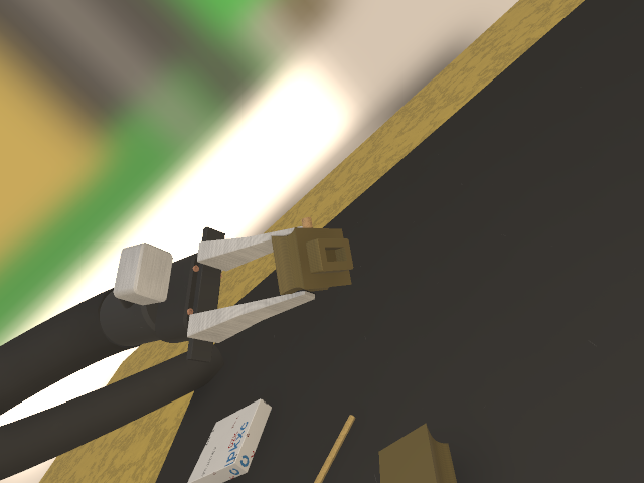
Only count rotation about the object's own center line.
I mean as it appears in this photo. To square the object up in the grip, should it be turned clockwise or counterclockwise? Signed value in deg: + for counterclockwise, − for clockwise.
-17.7
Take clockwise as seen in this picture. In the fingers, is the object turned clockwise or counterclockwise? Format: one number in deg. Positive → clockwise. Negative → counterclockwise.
-17.7
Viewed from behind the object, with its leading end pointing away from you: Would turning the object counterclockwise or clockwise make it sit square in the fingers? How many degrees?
Counterclockwise, 17.7 degrees
